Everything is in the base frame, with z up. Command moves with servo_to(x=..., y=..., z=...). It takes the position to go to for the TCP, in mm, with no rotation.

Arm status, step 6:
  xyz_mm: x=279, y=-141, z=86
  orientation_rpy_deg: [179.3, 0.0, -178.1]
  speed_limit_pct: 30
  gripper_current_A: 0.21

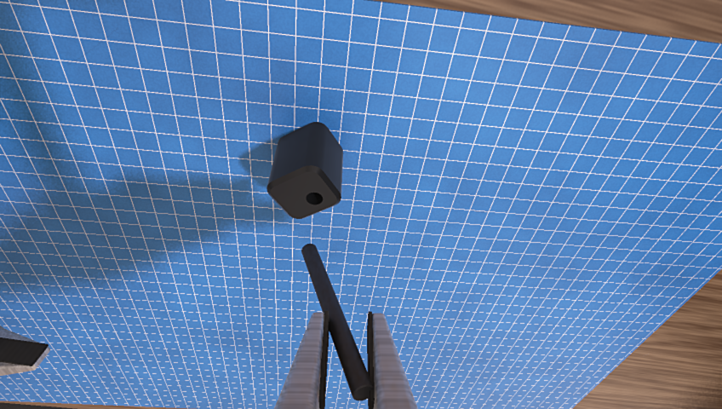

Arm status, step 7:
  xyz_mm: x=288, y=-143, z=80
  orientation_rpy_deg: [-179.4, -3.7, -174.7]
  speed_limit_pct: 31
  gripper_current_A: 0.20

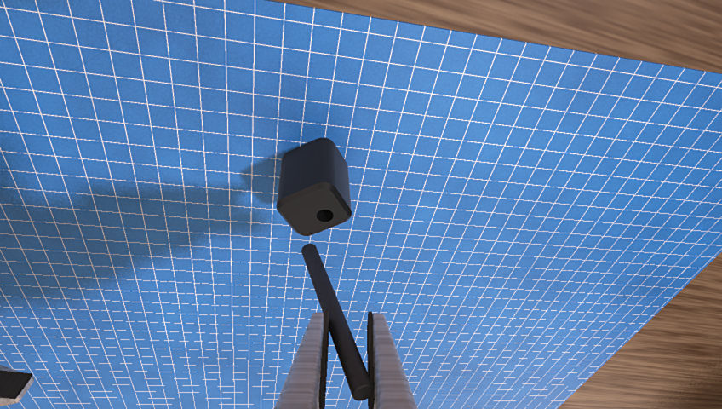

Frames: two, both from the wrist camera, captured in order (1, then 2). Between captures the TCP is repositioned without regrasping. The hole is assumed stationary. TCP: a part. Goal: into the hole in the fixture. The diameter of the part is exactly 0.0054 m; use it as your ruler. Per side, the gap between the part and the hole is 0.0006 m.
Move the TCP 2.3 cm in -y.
servo_to(x=288, y=-166, z=80)
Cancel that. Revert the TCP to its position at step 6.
servo_to(x=279, y=-141, z=86)
